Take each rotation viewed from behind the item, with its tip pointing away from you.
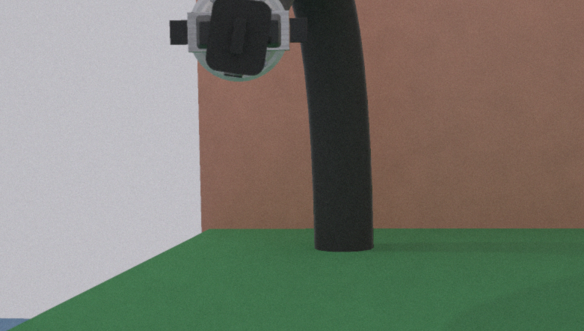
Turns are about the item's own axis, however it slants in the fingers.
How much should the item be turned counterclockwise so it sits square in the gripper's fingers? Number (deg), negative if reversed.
-9

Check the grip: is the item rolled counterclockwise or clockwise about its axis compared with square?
counterclockwise
